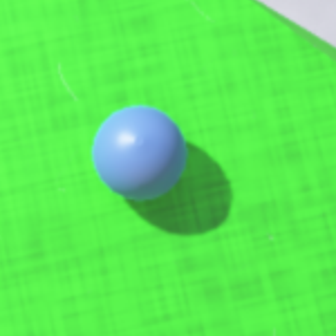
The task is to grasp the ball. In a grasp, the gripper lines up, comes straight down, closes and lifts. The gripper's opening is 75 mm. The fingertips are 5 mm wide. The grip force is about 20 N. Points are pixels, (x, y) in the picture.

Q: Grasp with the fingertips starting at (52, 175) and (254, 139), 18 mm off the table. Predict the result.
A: It's held firmly, and lifts cleanly.
